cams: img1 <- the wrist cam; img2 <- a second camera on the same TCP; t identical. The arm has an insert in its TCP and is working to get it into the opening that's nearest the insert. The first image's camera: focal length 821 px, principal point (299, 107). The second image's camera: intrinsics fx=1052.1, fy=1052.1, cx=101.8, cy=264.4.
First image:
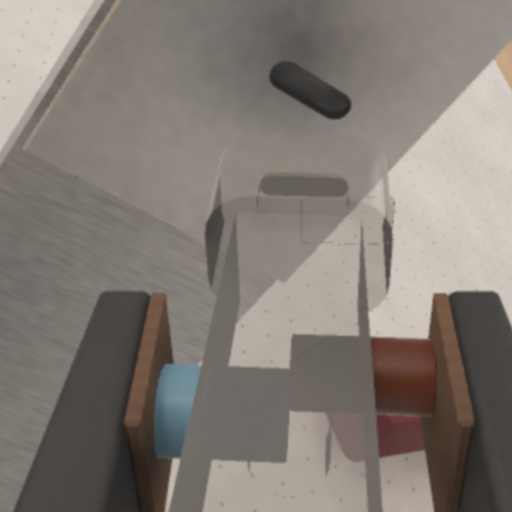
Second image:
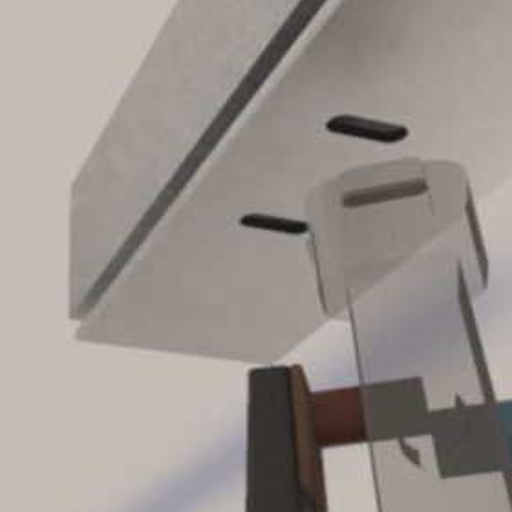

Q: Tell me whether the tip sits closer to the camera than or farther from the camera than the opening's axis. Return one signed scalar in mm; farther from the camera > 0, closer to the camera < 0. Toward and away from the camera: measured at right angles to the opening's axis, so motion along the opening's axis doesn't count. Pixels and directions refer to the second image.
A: -5.7

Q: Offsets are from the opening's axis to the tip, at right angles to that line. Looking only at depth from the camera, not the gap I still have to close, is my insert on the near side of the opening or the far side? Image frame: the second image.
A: It's on the near side.

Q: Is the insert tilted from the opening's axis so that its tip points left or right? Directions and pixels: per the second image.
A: Left

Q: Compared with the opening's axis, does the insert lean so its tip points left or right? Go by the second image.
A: Left

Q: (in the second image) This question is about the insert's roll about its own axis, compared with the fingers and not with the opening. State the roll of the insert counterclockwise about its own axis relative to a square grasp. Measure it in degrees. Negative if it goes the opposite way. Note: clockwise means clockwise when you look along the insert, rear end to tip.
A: 0

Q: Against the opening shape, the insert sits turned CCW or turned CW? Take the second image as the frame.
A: CCW

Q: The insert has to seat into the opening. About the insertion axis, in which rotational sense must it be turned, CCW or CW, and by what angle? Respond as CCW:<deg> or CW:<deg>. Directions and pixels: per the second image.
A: CW:35

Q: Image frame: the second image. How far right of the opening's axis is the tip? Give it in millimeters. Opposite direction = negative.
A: +0.9

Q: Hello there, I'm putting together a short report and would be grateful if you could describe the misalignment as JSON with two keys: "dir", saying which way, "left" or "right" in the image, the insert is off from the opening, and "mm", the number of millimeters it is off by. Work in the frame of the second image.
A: {"dir": "right", "mm": 0.9}
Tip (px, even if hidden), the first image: (305, 166)
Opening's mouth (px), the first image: (310, 91)
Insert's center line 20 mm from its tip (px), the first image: (297, 268)
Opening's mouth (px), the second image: (367, 129)
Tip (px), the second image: (379, 168)
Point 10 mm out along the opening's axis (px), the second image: (375, 186)
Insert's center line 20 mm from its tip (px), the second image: (404, 297)
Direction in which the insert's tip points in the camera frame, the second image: [-0.05, -0.88, 0.47]
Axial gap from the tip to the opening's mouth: 10.5 mm
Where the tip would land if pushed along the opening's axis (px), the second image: (370, 106)
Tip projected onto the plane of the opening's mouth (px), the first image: (304, 124)

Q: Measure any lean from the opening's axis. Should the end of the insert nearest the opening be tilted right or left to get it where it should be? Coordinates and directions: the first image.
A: left

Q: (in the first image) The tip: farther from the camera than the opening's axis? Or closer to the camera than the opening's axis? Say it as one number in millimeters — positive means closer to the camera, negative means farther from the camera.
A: -5.7
